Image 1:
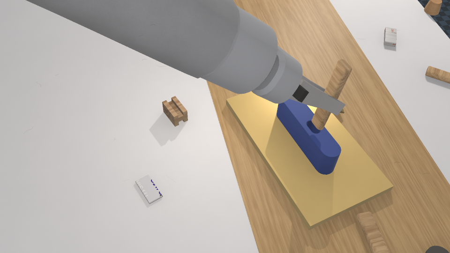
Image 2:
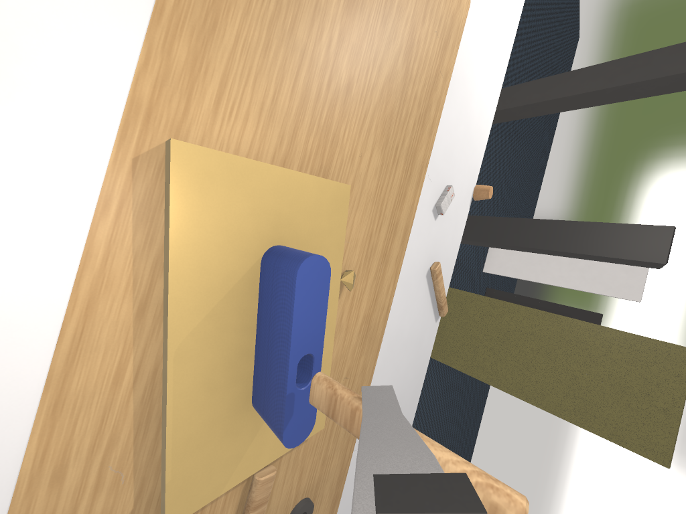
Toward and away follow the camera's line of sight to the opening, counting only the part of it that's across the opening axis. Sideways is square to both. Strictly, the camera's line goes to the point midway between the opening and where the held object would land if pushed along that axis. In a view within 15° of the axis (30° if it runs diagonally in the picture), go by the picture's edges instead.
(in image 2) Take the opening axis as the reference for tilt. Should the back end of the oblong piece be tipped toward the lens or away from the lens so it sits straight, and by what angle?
Toward the lens, 6°
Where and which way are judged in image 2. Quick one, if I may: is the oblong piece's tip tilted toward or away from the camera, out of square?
Toward
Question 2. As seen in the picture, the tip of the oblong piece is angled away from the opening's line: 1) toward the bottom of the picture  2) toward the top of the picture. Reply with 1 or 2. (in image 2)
1
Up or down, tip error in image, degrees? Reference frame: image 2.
Down 5°
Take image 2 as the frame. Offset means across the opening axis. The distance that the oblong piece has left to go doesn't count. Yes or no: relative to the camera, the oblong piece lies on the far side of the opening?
Yes
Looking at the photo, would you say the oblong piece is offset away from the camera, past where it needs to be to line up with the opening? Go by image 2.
Yes
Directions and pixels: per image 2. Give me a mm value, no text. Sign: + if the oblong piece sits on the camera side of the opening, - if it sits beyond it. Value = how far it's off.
-3.1
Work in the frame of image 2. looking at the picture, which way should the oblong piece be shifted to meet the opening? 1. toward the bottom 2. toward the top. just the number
2
